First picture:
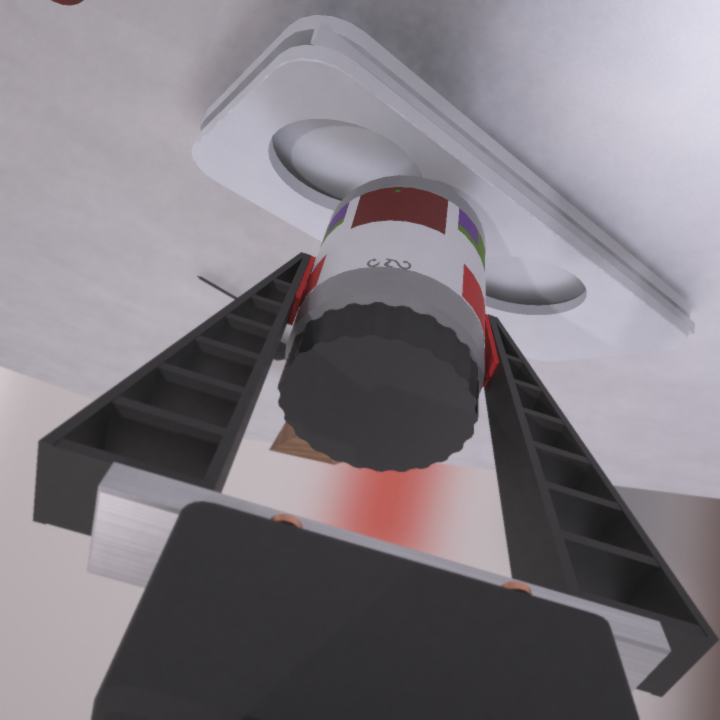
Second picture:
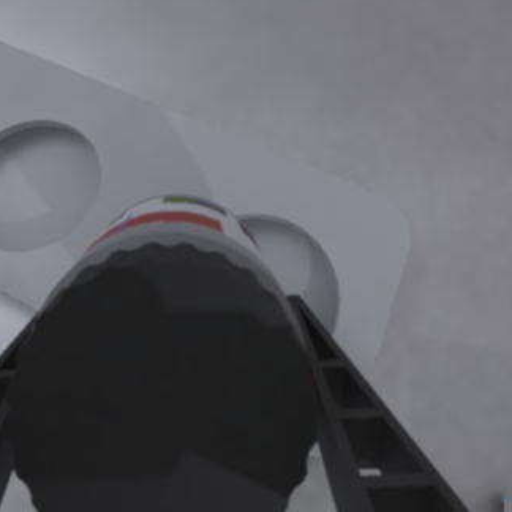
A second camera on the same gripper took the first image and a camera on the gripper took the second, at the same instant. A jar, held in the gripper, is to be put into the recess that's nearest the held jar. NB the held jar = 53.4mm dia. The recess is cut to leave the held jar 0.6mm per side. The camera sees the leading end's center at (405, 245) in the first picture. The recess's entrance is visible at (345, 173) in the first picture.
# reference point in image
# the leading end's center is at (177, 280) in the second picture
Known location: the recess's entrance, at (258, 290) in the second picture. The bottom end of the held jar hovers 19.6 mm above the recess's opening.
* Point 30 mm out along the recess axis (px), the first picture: (323, 250)
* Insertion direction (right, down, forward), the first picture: [0.24, -0.93, 0.28]
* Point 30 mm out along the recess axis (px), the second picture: (264, 267)
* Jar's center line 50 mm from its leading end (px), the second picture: (169, 349)
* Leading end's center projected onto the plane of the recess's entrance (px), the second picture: (181, 293)
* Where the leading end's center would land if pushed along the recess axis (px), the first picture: (417, 196)
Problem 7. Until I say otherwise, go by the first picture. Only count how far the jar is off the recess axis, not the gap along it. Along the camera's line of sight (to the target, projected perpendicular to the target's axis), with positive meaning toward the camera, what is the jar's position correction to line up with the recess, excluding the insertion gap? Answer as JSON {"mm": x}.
{"mm": 1.6}
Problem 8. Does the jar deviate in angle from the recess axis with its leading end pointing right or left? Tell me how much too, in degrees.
0°
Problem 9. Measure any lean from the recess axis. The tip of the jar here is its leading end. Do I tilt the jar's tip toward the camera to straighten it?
Yes.
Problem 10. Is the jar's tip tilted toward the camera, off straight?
No.
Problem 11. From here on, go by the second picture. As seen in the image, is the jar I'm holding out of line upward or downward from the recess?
downward
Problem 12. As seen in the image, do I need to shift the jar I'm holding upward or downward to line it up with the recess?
upward
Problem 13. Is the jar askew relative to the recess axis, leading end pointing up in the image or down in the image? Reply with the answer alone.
Up
